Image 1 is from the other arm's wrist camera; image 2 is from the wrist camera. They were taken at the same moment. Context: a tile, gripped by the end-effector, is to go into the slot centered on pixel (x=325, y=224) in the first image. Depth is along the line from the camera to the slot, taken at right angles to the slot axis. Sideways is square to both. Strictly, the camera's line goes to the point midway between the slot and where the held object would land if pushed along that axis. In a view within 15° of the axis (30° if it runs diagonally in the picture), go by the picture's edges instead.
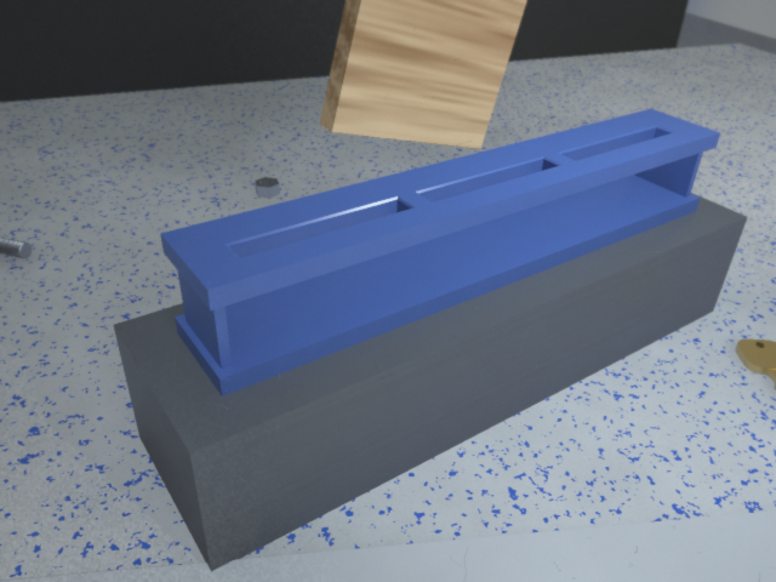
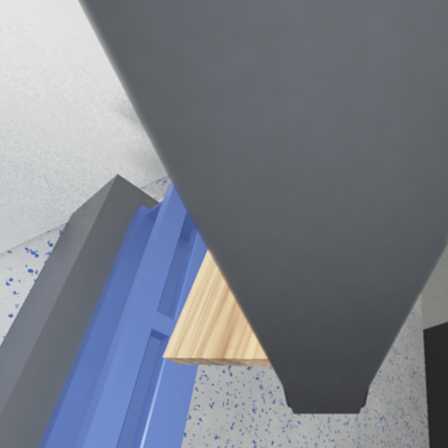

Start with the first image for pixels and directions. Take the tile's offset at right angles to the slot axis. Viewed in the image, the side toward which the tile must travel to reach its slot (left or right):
Left
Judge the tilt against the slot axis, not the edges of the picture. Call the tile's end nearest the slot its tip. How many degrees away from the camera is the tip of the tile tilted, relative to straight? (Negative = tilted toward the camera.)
-10°
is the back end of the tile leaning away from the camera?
yes
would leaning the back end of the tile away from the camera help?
no
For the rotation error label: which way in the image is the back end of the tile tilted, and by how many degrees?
Right, 13°
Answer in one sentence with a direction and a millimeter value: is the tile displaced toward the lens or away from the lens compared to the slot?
It is displaced 13 mm away from the lens.
